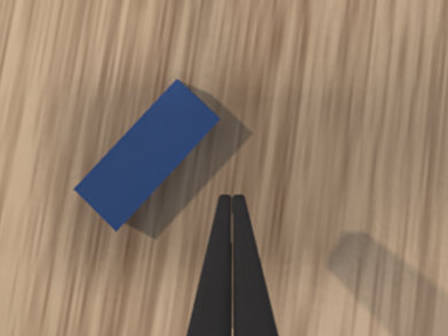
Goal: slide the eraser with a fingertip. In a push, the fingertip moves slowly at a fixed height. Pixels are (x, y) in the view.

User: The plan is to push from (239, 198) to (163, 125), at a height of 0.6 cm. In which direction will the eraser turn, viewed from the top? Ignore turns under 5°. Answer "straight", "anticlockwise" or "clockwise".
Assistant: anticlockwise
